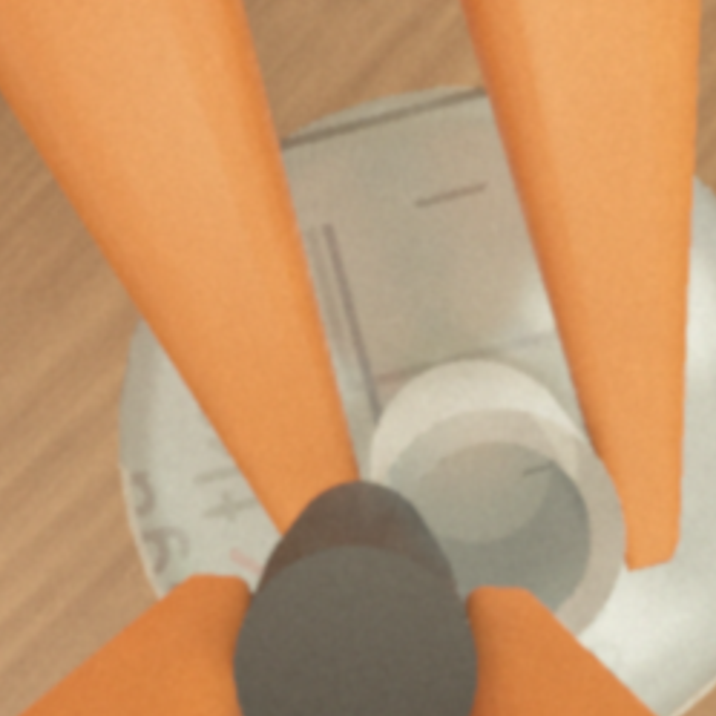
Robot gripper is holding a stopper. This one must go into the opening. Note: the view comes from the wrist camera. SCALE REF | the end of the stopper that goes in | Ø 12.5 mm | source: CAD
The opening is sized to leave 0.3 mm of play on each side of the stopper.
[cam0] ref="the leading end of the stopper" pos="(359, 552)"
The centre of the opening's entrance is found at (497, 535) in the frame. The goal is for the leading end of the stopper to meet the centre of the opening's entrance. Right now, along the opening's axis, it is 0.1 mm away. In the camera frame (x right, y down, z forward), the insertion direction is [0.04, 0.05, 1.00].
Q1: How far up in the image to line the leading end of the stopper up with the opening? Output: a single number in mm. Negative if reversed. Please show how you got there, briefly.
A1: Tip at (359, 552), opening at (497, 535)
Gap along the axis ≈ 0.1 mm
Pushed straight in, it lands at (359, 552)
Its miss has a component of 17.4 px down in the image
Scale that way ≈ 14.43 px/mm
Offset = 17.4 / 14.43 = 1.2 mm
=> 1.2
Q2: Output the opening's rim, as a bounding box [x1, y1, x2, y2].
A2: [404, 442, 590, 630]
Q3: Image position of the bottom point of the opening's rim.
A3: (497, 630)
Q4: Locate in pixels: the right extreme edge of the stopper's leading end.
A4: (431, 553)
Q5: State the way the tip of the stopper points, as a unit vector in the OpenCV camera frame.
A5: [0.04, 0.05, 1.00]
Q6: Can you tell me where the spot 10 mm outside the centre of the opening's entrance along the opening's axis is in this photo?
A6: (505, 560)
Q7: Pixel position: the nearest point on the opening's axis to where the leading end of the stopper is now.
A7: (497, 536)
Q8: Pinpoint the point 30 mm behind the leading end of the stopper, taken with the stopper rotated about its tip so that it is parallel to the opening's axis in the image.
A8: (356, 641)
